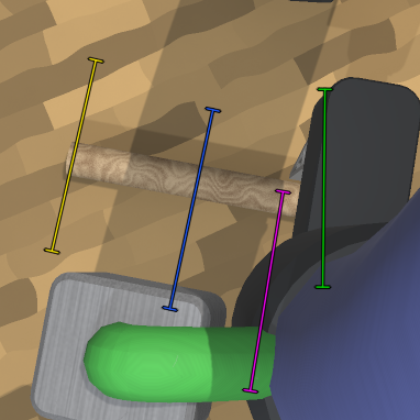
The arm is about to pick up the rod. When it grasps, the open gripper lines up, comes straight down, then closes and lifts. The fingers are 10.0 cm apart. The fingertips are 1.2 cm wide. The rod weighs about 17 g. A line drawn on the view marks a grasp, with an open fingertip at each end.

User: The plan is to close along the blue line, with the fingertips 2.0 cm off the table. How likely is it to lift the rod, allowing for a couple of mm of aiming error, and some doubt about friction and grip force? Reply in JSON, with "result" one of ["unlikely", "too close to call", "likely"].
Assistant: {"result": "unlikely"}
